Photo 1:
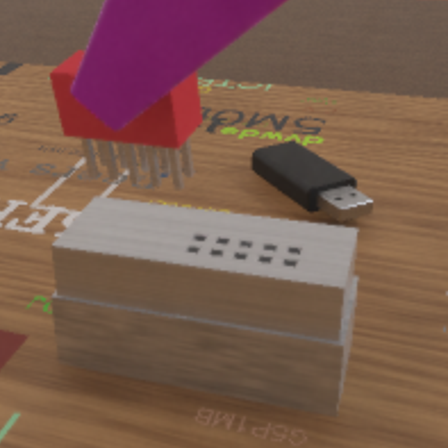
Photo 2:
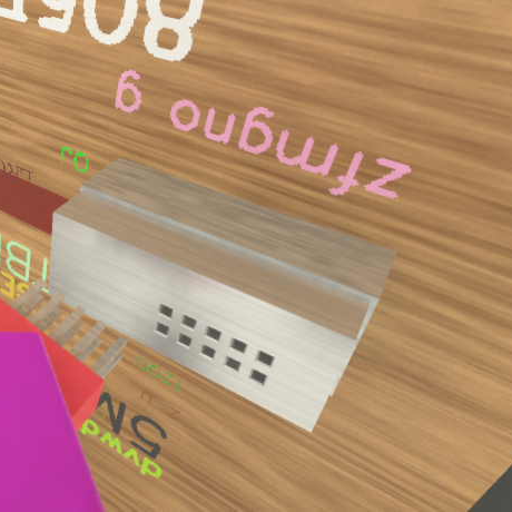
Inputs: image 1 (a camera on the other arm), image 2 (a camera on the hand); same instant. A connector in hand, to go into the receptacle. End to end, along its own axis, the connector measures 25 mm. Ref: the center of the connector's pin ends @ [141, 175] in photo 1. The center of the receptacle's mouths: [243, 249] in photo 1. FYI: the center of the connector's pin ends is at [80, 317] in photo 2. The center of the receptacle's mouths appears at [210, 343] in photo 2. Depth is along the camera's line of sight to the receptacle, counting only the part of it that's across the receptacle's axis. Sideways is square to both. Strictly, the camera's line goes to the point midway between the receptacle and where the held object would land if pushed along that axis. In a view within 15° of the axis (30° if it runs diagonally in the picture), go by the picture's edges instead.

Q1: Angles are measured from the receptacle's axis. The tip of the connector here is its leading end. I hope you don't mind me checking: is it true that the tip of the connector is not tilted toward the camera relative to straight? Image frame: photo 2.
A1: No

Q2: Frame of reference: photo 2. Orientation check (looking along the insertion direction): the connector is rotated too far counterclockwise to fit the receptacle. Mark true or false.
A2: False

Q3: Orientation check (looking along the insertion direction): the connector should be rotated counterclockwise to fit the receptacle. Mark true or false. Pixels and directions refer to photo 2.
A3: True

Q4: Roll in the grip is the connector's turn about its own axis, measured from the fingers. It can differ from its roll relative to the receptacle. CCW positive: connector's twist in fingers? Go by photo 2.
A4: -9°

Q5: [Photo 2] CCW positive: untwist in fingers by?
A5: +9°
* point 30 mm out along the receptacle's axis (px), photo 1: [245, 111]
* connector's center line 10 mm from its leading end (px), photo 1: [133, 133]
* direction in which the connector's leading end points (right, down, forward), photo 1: [0.14, 0.82, 0.56]
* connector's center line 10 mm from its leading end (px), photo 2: [48, 347]
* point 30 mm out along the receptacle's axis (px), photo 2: [138, 447]
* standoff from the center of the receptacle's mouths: 13 mm
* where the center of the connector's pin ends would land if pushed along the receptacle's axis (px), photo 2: [112, 285]
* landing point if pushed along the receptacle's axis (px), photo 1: [143, 229]
